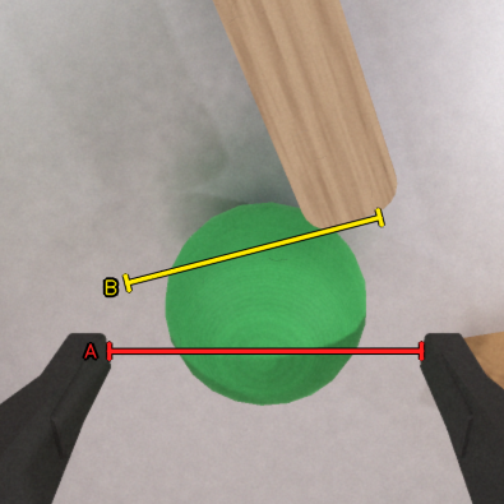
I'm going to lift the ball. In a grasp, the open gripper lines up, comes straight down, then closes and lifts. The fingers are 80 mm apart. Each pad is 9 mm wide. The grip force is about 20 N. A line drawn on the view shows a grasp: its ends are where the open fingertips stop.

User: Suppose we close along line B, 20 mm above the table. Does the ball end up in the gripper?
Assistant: Yes
